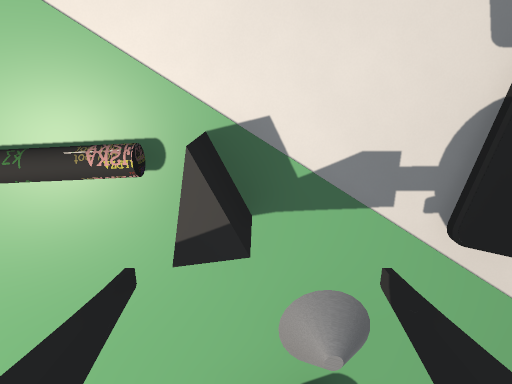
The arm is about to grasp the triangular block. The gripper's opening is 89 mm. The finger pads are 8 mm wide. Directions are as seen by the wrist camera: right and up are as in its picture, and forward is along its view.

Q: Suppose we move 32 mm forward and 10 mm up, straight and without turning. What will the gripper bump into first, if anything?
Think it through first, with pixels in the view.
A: Path of the gripper's tip: (258, 276) to (258, 235)
Height above the table: 54 mm to 20 mm
Nothing is in the way.
Answer: Nothing
